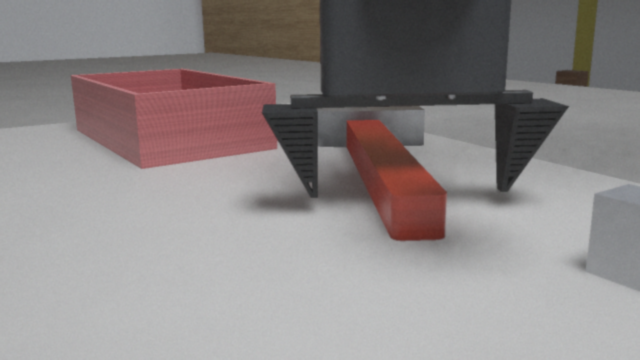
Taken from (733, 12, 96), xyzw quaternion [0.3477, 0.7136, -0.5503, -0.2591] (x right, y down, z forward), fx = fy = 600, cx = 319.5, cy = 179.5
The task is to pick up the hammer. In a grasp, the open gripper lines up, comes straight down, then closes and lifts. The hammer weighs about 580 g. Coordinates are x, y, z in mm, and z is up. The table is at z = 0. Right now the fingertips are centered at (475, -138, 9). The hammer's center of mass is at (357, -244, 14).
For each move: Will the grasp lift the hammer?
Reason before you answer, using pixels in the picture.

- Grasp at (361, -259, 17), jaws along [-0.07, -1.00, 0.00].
Open fingertips: (304, 117) and (398, 130)
Their height above the table: 17 mm
Way in: clear.
The fingers overlap it by 11 mm from their tips.
They meet a corner or a slope.
That's too steep for friction to hold.
Answer: No.
